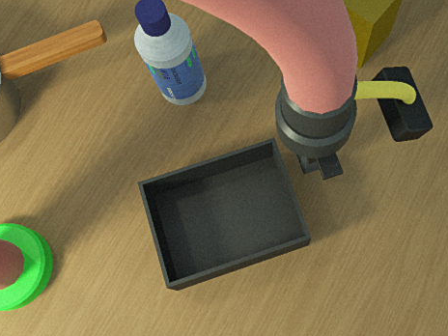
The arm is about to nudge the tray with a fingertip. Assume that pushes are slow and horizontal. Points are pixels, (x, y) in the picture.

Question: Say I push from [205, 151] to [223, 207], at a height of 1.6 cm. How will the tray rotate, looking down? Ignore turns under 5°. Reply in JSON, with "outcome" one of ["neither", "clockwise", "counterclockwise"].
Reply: {"outcome": "neither"}
